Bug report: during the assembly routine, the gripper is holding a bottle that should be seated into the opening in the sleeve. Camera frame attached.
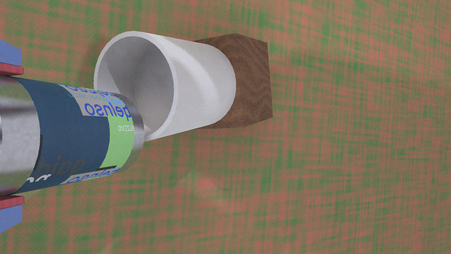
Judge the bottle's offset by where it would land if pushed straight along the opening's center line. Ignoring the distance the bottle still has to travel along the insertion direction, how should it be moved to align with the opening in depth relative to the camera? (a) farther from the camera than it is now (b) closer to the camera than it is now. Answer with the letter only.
b
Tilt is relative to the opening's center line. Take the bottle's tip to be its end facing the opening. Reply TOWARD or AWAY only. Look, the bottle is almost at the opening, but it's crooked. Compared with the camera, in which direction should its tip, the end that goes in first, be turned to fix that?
TOWARD
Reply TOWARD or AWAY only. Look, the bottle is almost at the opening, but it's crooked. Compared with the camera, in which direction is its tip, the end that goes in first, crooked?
AWAY
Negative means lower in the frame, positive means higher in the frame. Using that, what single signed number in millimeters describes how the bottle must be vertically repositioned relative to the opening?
+14.6 mm
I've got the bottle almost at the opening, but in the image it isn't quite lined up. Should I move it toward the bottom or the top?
top
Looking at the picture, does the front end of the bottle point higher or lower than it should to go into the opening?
lower
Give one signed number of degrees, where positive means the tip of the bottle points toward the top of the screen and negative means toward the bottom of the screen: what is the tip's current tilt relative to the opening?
-8
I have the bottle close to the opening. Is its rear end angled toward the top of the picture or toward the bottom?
Top
